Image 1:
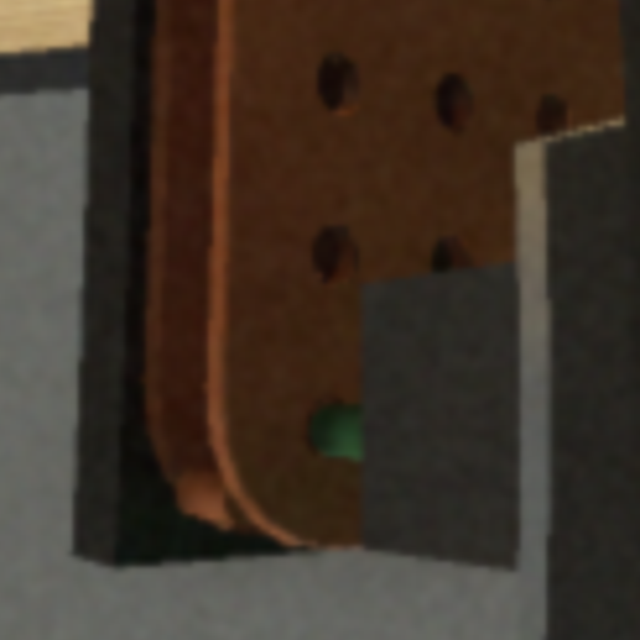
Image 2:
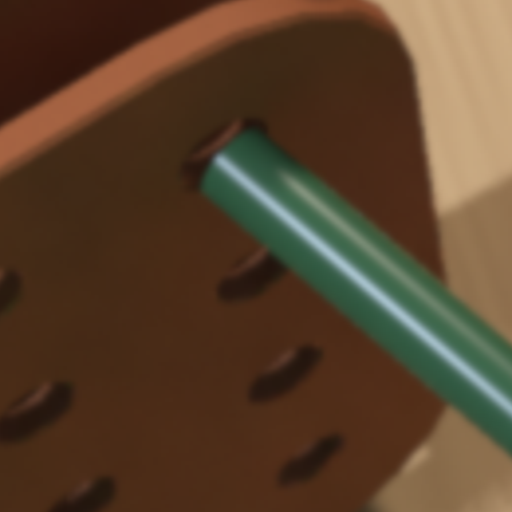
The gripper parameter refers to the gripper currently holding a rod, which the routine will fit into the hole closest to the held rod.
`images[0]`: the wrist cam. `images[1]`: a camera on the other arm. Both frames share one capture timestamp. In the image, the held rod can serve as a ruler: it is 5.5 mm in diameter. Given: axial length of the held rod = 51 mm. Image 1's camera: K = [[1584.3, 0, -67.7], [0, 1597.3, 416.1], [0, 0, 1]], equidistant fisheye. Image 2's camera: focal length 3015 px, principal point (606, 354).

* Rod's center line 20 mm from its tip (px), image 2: (465, 361)

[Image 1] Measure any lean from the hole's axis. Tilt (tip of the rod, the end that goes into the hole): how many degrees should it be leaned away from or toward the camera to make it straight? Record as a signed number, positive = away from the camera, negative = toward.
-14°

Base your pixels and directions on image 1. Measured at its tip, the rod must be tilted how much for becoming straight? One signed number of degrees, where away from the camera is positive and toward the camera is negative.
-14°
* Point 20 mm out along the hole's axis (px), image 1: (469, 447)
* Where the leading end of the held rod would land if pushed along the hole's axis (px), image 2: (224, 152)

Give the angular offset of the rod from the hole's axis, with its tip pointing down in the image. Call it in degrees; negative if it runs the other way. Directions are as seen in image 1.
3

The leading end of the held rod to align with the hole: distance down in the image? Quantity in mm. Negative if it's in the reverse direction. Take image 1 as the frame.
-0.2
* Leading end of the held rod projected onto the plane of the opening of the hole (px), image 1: (327, 429)
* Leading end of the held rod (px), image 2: (231, 161)
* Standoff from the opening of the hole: 0.8 mm
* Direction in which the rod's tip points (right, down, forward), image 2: [-0.75, -0.63, 0.19]
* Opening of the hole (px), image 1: (328, 427)
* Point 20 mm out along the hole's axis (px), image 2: (398, 390)
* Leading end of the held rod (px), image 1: (332, 430)
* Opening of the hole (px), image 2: (222, 154)
